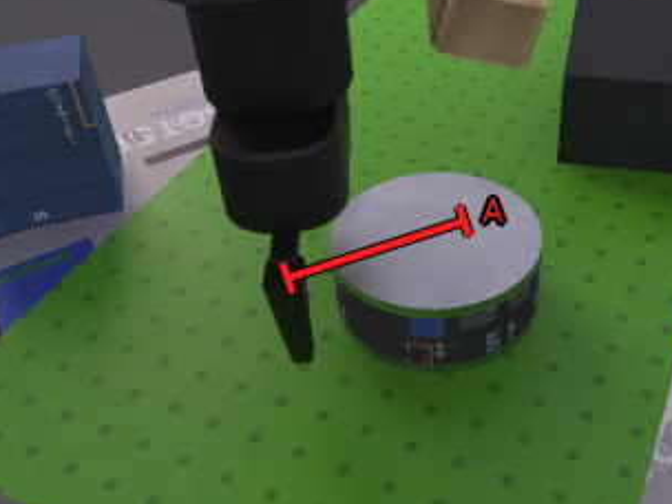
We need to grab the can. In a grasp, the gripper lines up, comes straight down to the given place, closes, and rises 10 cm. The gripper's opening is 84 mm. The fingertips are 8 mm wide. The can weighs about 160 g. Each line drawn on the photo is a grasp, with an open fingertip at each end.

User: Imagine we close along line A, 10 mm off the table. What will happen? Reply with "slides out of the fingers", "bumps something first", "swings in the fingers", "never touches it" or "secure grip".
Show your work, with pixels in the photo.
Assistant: Open fingertips: [287, 278] and [463, 221]
Way in: a finger hits the can at [462, 174].
Answer: bumps something first
